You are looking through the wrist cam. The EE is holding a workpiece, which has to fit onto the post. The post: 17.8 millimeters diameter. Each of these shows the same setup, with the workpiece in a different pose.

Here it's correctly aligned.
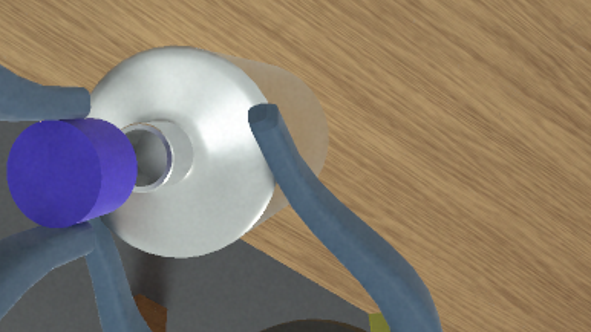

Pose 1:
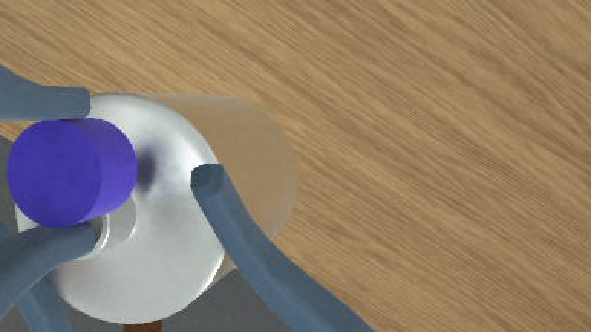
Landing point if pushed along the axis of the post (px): (97, 165)

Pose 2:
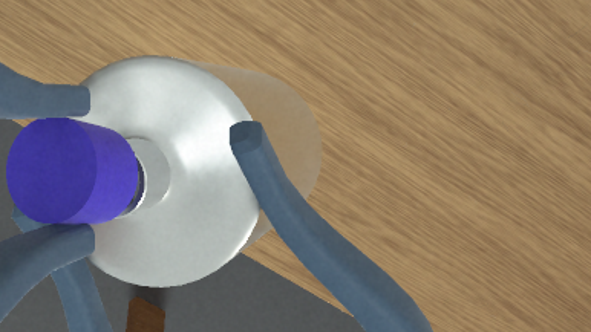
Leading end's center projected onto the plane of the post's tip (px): (110, 171)
